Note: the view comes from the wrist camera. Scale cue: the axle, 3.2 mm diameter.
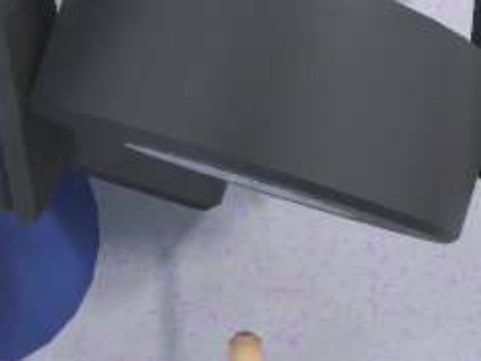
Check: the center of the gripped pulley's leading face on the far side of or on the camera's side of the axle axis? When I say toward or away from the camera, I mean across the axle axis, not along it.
Far side

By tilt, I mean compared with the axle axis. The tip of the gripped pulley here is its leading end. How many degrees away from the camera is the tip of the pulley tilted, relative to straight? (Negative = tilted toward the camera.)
-10°

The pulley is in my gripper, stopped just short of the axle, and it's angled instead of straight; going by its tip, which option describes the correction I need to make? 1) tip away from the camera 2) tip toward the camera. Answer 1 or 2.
1

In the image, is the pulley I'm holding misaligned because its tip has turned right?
No
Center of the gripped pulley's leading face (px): (240, 180)
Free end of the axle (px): (244, 333)
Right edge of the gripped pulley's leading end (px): (448, 246)
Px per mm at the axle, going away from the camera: 3.7
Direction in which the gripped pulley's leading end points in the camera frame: [-0.30, 0.95, -0.05]
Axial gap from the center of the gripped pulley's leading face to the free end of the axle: 14 mm
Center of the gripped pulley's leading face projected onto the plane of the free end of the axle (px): (243, 325)
